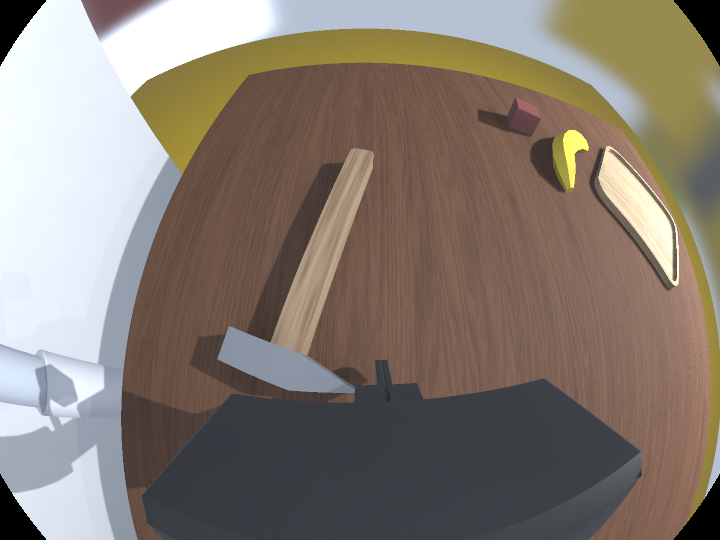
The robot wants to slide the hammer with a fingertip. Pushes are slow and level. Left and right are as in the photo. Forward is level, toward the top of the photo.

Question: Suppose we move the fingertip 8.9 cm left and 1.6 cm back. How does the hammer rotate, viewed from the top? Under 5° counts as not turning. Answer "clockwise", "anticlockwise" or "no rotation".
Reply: clockwise

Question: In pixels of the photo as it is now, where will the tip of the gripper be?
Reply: [244, 385]

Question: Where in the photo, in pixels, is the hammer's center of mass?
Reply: [284, 348]

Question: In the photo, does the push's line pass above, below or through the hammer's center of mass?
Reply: Below it

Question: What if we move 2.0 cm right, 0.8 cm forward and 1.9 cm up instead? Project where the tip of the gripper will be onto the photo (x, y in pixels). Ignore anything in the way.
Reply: [419, 352]

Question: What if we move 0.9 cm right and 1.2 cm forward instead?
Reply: [395, 350]

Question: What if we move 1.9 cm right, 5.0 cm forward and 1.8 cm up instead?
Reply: [412, 283]
